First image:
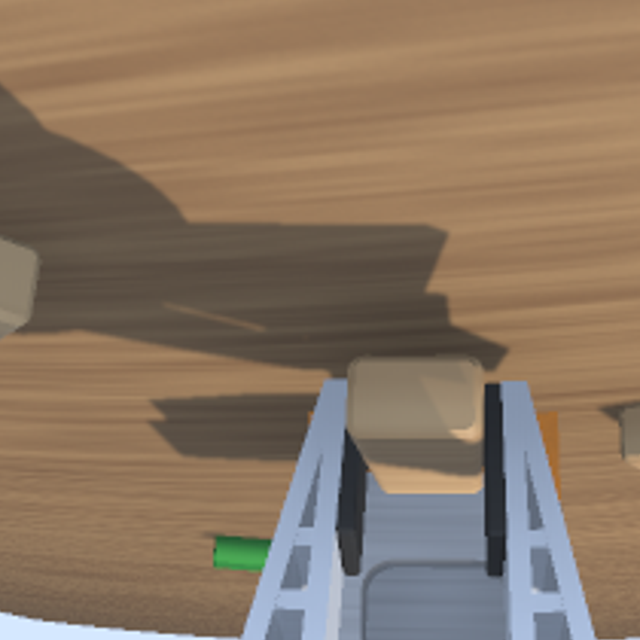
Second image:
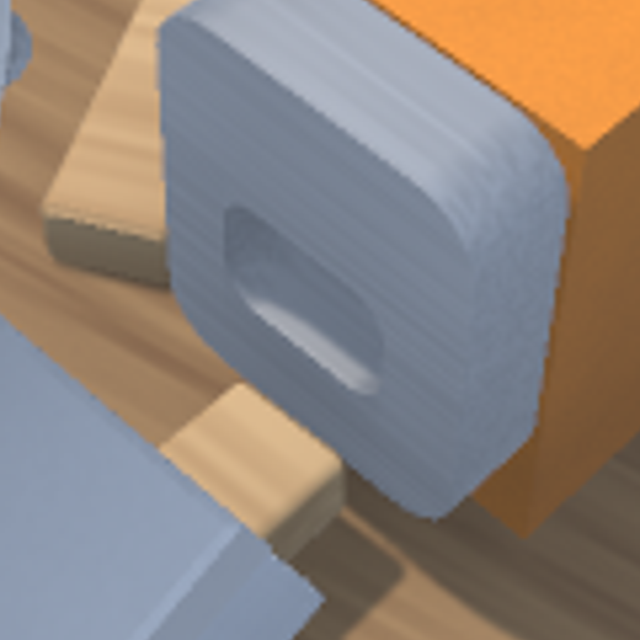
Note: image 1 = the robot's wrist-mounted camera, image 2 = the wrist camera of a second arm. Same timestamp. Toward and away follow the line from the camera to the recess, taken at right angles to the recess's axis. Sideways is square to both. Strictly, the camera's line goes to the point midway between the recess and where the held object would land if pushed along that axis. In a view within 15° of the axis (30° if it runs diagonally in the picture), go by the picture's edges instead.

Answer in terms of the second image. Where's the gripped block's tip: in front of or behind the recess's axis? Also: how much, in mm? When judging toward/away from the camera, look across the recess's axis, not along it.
Behind, 19.3 mm

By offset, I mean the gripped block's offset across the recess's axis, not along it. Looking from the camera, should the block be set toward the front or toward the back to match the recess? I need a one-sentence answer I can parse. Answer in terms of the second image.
It should be set toward the front.
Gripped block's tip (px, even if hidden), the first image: (431,462)
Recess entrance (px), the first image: (434,611)
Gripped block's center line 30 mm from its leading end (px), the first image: (418,413)
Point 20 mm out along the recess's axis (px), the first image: (431,599)
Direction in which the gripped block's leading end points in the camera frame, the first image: [0.03, 0.50, 0.86]
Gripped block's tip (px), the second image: (294,442)
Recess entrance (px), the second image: (301,300)
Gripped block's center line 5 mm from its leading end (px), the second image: (259,473)
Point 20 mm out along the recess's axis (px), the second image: (141,429)
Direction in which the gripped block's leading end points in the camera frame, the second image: [0.64, -0.54, 0.55]
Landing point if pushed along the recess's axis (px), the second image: (303,434)
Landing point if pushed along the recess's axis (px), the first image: (431,464)
